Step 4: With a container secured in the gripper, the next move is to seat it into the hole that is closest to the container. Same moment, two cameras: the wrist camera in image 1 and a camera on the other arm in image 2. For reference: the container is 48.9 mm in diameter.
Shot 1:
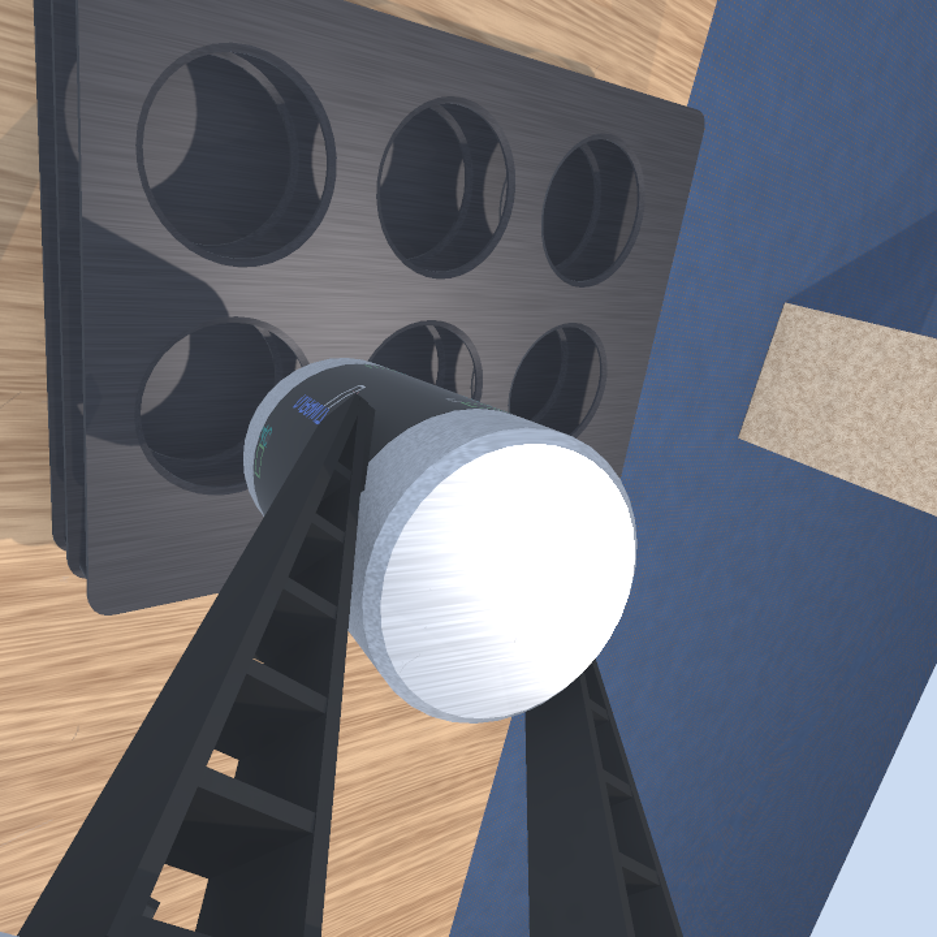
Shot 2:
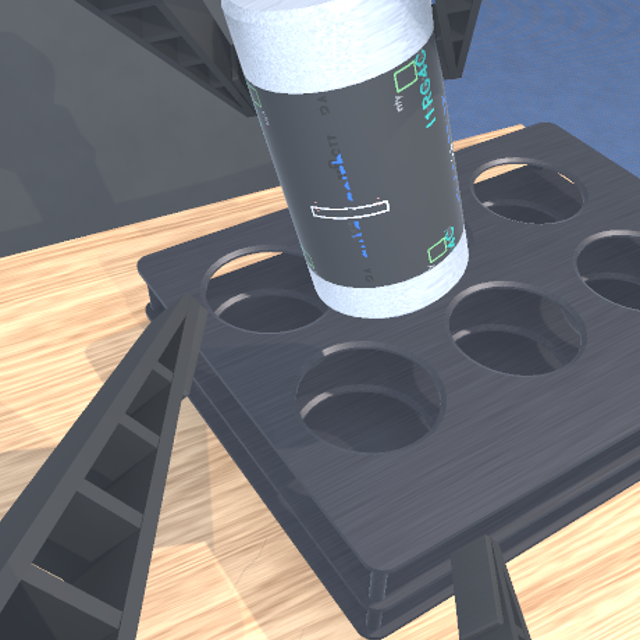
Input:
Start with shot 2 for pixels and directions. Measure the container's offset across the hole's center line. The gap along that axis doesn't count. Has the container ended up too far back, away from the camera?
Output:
Yes

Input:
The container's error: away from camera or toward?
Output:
Away from the camera.

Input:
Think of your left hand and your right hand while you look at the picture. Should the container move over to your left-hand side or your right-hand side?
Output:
It should move over to the left-hand side.

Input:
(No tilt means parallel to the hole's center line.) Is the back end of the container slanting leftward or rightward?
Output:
It slants leftward.
